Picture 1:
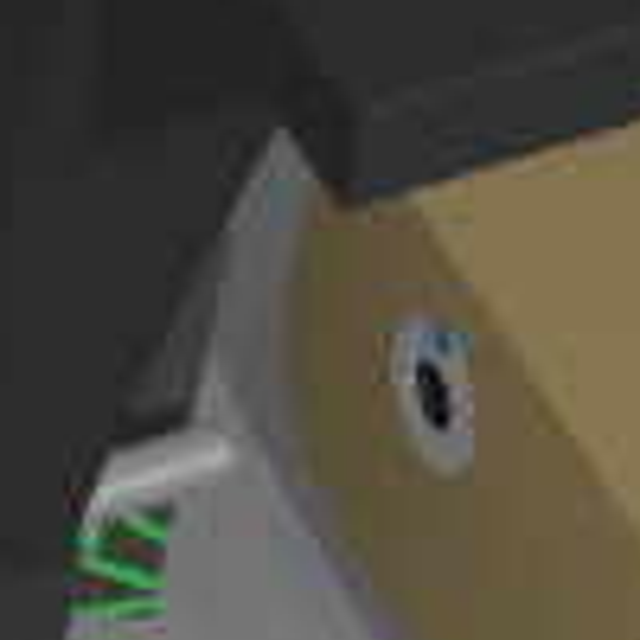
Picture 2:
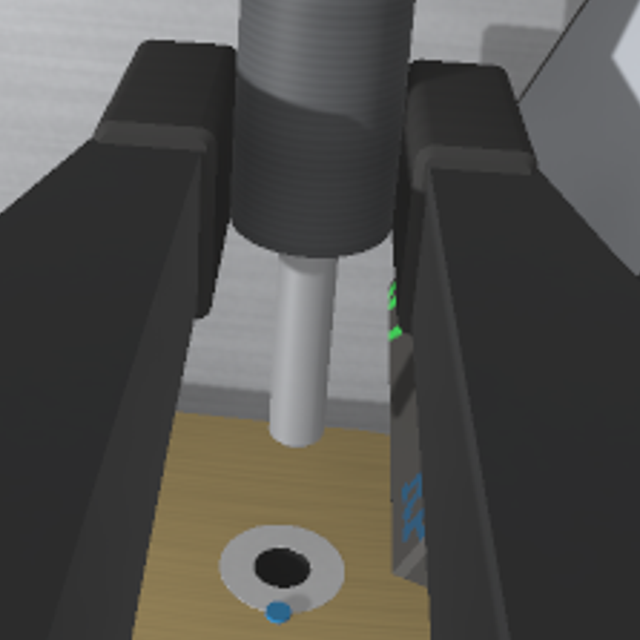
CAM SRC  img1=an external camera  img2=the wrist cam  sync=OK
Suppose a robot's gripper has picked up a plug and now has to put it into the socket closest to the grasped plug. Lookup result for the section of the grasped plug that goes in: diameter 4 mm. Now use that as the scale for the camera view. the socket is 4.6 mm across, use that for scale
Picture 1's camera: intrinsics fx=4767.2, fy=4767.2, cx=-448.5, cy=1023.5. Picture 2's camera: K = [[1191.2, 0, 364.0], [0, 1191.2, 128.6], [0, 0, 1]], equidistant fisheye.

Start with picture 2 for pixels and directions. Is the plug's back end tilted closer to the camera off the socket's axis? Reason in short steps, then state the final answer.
If it were straight, the plug would be seen about 50° from end-on
It's seen about 52° from end-on
Its back end leans 52 - 50 = 2° farther from the camera, so its leading end points closer to the camera
Answer: no

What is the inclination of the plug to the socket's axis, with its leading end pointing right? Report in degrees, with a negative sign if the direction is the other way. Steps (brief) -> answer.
Leading end at x=295, y=436
30 mm back along its center line: x=324, y=45
If it were straight, that would be at x=332, y=52
The difference has a component of 9.5 px left
At about 16.26 px/mm, that's 9.5 / 16.26 = 0.6 mm
Its back end leans asin(0.6 / 30) = 1° that way, so its leading end points right
Answer: 1

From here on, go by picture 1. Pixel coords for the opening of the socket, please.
x=433, y=395

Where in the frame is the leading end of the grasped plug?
x=228, y=449

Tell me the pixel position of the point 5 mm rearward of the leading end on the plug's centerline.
x=156, y=472

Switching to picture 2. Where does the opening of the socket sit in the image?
x=282, y=567

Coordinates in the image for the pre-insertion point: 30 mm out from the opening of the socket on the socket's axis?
x=311, y=251

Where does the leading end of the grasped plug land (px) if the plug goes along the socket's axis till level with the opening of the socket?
x=283, y=568

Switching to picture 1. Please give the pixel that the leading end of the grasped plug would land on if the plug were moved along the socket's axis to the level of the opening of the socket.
x=432, y=392
